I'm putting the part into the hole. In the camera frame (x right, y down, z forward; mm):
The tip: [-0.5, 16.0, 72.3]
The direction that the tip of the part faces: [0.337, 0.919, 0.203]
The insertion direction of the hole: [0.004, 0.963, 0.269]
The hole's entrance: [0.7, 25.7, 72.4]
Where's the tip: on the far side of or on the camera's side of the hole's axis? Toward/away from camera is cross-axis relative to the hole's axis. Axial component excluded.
far side
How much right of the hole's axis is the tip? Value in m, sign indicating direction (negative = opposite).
-0.0012
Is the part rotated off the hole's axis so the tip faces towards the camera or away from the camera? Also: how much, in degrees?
towards, 3°
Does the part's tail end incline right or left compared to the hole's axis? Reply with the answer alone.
left
